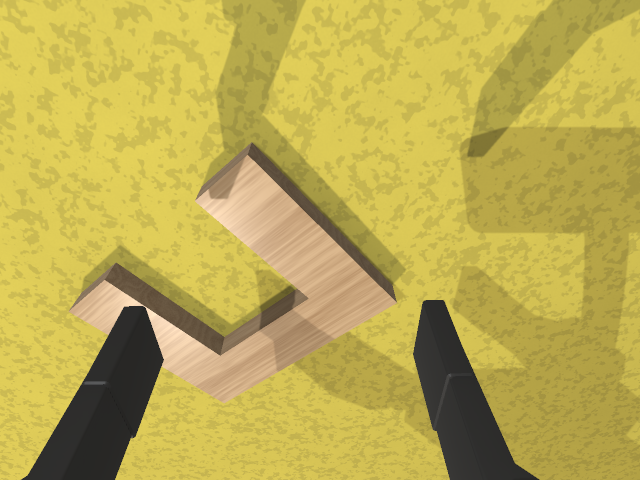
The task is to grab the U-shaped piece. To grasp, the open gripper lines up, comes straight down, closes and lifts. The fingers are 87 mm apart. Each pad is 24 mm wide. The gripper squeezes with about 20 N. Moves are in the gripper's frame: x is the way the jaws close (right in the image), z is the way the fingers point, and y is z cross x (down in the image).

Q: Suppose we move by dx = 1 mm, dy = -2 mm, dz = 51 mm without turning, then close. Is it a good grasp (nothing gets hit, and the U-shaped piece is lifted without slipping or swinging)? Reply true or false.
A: true

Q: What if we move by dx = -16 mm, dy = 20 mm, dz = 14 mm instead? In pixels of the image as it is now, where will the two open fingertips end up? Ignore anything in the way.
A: [138, 341] and [362, 337]

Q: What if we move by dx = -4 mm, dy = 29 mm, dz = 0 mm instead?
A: [164, 388] and [396, 382]

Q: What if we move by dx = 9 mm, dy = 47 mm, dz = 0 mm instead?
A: [206, 415] and [423, 410]

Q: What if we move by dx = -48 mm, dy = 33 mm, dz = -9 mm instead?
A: [35, 418] and [278, 413]

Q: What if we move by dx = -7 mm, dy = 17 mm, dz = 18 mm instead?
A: [163, 328] and [384, 323]

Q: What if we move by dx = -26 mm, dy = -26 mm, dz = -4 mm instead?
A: [37, 285] and [341, 279]

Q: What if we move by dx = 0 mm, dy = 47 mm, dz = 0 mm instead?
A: [184, 415] and [402, 410]
